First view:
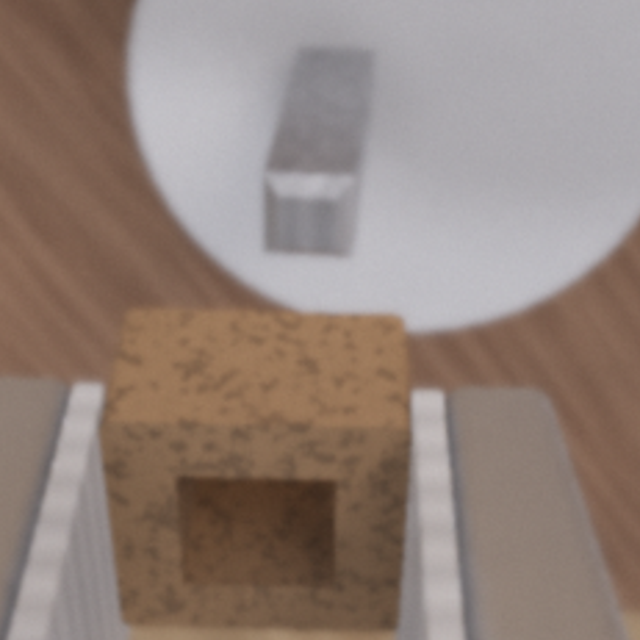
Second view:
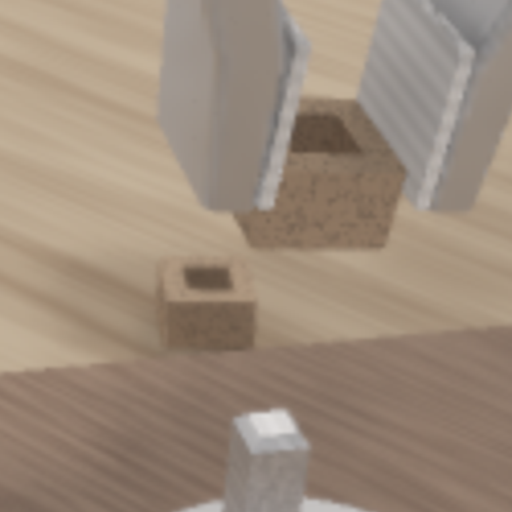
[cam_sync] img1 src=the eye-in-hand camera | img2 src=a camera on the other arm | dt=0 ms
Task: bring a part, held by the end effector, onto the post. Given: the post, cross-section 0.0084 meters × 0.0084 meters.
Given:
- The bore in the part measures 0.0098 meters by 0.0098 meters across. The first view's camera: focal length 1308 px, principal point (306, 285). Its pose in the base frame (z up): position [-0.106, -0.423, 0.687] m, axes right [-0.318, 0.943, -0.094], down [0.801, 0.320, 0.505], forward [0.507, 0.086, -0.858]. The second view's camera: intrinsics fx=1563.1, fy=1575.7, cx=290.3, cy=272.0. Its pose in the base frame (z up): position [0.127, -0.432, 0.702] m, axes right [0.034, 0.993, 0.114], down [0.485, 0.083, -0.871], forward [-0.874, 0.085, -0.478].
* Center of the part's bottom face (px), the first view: (266, 414)
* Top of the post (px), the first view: (307, 223)
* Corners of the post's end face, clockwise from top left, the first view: (278, 196), (336, 199), (335, 250), (278, 247)
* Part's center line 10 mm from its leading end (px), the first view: (258, 520)
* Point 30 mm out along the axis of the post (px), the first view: (267, 418)
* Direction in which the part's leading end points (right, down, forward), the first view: [0.03, -0.59, 0.81]
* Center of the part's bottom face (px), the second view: (295, 209)
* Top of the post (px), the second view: (272, 423)
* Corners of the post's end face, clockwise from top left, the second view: (248, 414), (284, 410), (296, 432), (260, 436)
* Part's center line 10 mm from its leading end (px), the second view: (313, 141)
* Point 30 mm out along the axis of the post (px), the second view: (297, 227)
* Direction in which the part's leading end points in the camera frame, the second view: [-0.21, 0.82, 0.53]
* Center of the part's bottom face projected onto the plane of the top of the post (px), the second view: (269, 416)
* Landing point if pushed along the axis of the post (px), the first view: (308, 207)

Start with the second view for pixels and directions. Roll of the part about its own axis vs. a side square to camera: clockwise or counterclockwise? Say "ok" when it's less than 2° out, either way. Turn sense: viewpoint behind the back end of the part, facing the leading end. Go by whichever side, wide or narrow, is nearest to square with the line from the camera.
Counterclockwise

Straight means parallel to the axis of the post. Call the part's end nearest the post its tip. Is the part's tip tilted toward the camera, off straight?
No.

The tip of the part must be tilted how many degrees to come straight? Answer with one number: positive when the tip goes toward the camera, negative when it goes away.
+4°

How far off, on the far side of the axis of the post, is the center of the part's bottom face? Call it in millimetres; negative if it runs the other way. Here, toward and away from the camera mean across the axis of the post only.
1.6

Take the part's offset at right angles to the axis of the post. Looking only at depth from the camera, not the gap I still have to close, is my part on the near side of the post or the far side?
It's on the far side.

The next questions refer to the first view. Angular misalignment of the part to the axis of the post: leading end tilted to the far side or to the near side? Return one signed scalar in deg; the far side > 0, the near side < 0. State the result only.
-5
